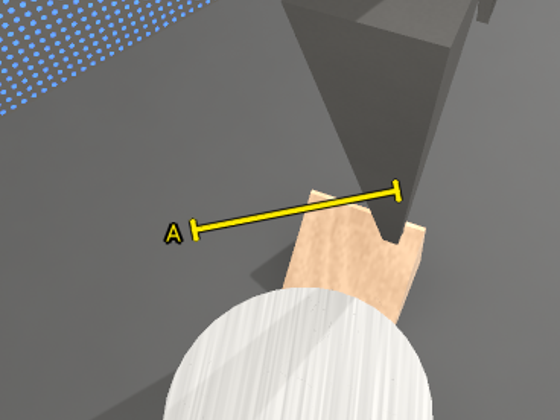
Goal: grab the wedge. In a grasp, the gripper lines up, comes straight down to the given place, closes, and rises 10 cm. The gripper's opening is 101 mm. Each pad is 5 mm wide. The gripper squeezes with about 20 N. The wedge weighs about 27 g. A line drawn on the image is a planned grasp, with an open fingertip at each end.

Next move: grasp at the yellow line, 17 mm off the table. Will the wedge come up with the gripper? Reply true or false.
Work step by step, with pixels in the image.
Open fingertips: [194, 229] and [397, 190]
Way in: clear.
The fingers overlap it by 17 mm from their tips.
They only catch its edge, so the first finger pushes it aside.
Answer: false
